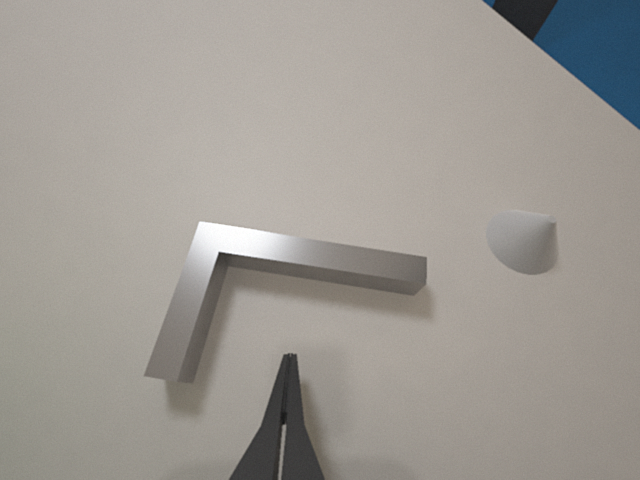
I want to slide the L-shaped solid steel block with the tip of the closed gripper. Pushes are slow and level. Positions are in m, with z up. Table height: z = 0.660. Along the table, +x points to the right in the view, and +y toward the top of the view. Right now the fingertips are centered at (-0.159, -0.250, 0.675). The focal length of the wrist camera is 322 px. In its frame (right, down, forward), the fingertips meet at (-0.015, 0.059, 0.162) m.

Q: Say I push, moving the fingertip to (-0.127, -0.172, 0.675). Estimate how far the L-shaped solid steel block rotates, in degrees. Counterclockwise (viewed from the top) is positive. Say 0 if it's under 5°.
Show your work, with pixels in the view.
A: The push goes from (290, 358) to (347, 223).
In the view, it goes mostly up.
The center of mass is at (271, 277).
The push's line passes right of the center of mass.
Pushing up, right of the center of mass, turns it counterclockwise.
Answer: 25
